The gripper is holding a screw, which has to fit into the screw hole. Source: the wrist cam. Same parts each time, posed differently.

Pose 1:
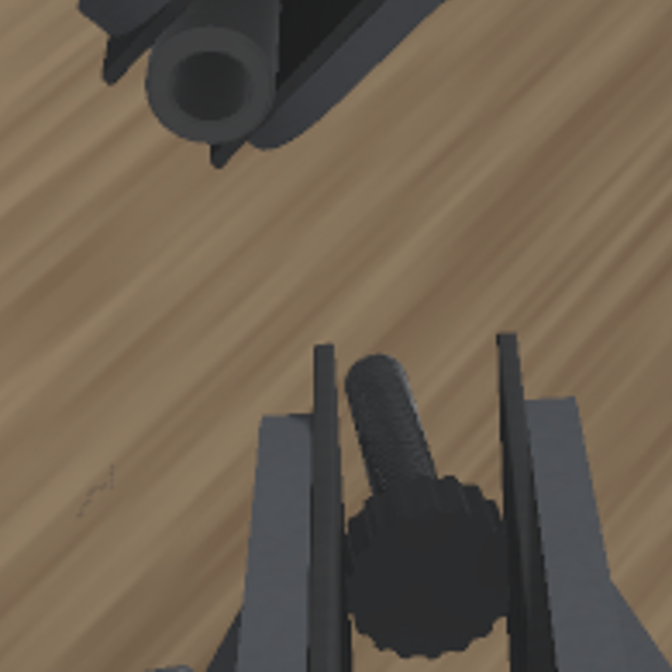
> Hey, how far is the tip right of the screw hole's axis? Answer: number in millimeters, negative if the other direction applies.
11.3
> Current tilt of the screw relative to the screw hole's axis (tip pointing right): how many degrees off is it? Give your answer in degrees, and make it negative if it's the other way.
-7.9
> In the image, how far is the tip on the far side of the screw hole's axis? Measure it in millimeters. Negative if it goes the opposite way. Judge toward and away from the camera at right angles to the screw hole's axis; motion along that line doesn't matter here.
10.2
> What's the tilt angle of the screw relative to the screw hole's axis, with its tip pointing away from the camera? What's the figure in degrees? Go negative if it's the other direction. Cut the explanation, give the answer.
1.3
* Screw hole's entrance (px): (210, 88)
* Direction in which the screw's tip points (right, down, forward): [-0.21, -0.30, 0.93]

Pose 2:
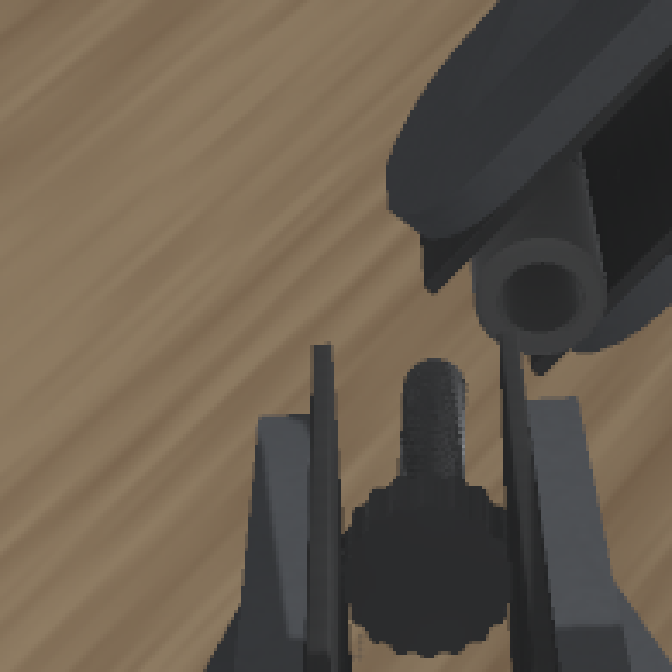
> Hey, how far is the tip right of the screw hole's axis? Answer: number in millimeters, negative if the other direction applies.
-7.3
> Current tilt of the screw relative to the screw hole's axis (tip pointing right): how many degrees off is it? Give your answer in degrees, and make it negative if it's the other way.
2.6
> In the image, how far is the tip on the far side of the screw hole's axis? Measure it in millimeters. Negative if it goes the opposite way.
0.2
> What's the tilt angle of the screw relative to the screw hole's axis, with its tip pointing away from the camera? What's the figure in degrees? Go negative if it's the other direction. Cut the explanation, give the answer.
3.1
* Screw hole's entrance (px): (541, 300)
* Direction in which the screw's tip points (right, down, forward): [-0.02, -0.27, 0.96]

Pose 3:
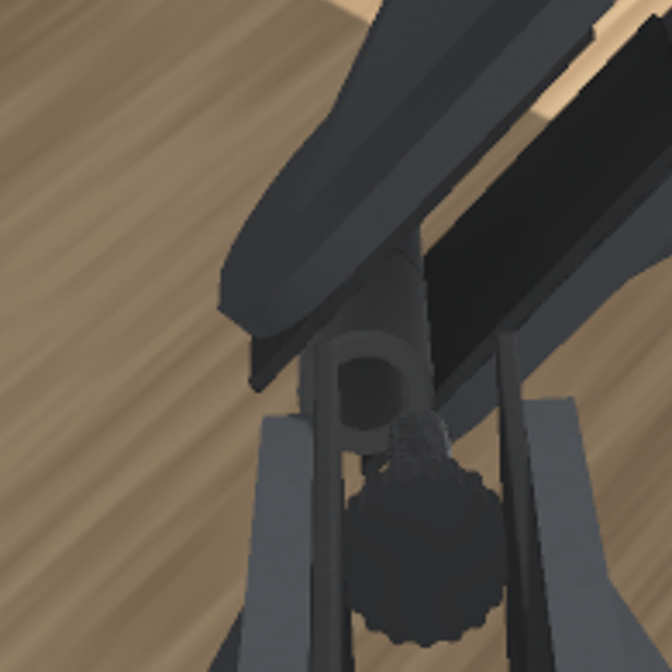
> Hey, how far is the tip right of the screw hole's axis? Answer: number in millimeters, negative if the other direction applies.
3.2
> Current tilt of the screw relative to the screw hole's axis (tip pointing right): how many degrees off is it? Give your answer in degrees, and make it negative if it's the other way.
0.6
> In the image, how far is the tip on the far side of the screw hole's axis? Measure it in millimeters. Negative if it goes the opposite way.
0.3
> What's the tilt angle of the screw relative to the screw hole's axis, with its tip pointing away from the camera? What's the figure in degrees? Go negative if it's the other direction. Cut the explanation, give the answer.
10.8
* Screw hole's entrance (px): (365, 395)
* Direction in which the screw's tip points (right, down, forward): [-0.06, -0.05, 1.00]

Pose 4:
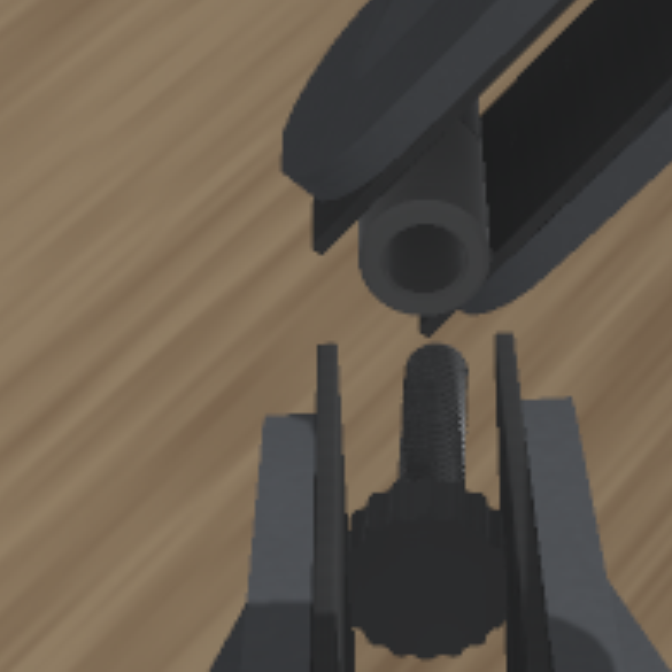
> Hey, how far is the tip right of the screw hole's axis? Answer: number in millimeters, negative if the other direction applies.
0.5
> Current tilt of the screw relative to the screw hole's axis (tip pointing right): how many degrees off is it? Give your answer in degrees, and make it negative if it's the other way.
2.7
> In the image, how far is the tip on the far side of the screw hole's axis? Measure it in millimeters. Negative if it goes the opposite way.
1.1
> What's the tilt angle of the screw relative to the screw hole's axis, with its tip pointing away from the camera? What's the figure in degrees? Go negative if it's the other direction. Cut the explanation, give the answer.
-1.1
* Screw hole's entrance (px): (424, 261)
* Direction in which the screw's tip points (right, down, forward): [-0.01, -0.34, 0.94]

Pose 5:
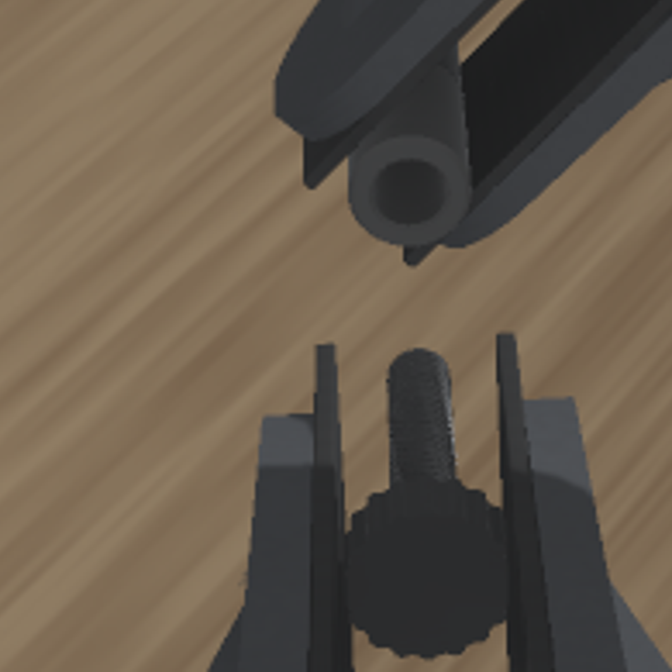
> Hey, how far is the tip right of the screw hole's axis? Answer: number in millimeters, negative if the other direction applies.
0.0
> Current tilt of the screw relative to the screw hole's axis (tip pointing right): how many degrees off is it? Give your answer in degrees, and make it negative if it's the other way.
0.0
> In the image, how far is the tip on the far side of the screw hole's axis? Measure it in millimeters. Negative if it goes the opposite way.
0.0
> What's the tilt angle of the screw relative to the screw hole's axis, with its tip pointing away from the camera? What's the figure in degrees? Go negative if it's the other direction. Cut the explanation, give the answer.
0.0
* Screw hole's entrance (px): (409, 194)
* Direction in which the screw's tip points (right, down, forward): [-0.07, -0.32, 0.95]

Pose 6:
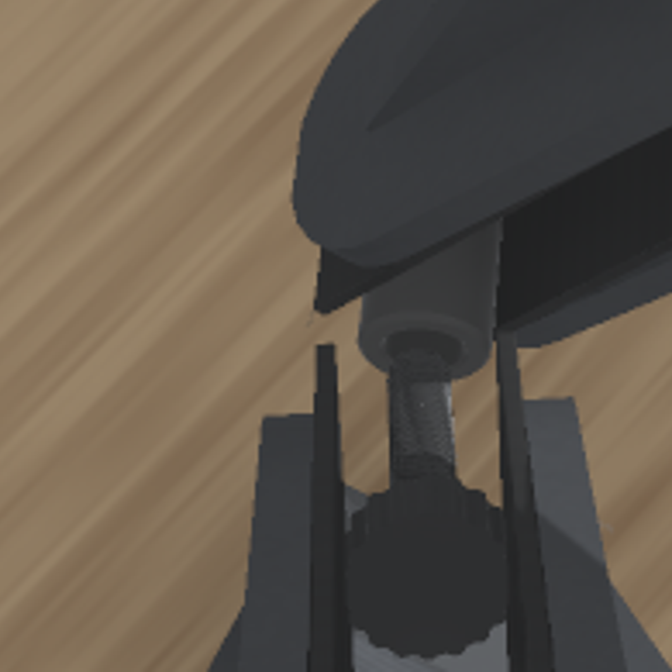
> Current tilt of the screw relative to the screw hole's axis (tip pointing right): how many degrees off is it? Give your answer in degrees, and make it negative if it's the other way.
-4.7
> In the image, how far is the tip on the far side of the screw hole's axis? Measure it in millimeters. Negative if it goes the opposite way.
-5.1
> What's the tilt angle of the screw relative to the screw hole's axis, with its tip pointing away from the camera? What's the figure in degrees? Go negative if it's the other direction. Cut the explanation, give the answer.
28.9
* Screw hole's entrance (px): (423, 352)
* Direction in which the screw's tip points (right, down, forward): [-0.07, -0.32, 0.95]

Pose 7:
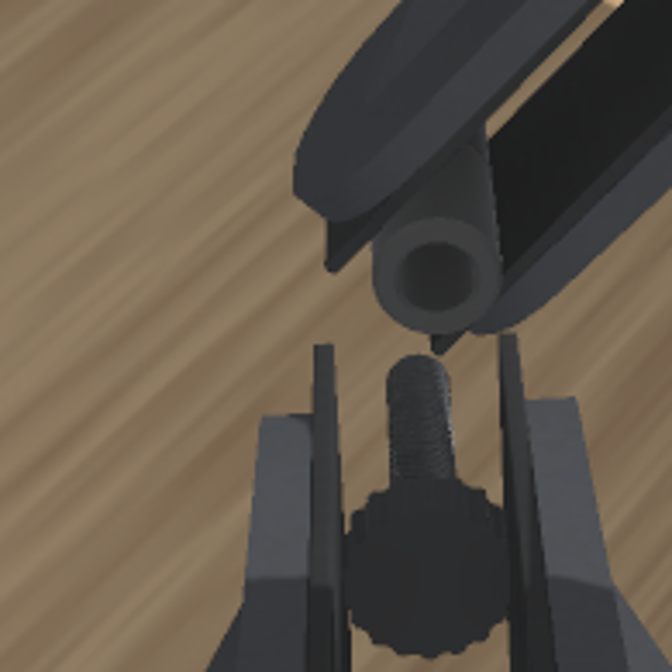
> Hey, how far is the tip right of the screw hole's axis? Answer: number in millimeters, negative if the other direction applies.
-1.6
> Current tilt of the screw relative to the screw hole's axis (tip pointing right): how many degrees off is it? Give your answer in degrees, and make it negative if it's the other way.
-0.4
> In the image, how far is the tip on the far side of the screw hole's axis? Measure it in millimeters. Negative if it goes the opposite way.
-0.2
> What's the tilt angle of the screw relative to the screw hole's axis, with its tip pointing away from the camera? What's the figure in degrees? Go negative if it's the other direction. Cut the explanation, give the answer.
0.1
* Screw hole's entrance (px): (437, 279)
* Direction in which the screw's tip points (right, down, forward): [-0.07, -0.29, 0.95]

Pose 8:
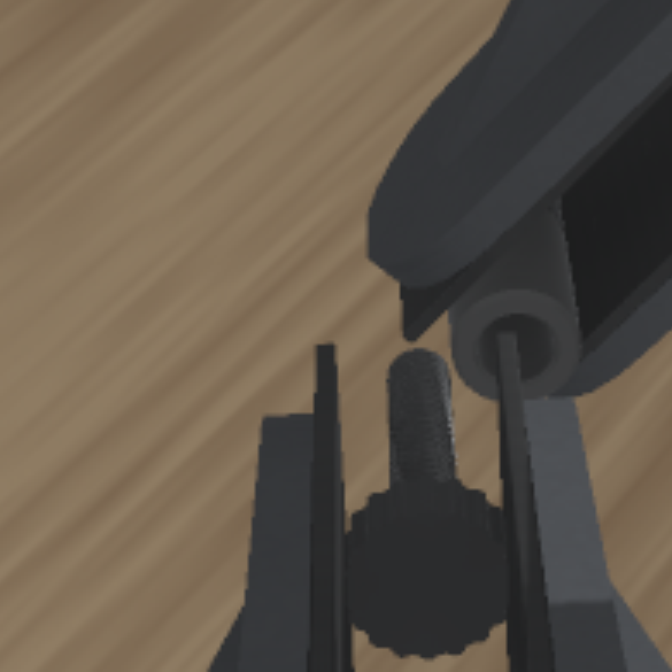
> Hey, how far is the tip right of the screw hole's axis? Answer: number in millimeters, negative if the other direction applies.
-6.4
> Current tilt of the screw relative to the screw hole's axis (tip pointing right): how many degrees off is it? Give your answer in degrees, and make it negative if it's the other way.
0.0
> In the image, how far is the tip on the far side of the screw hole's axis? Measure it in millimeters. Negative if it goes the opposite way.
-5.3
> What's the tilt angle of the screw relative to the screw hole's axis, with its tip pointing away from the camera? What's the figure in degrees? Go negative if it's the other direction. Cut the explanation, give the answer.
0.0
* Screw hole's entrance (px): (516, 350)
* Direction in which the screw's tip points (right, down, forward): [-0.07, -0.32, 0.95]
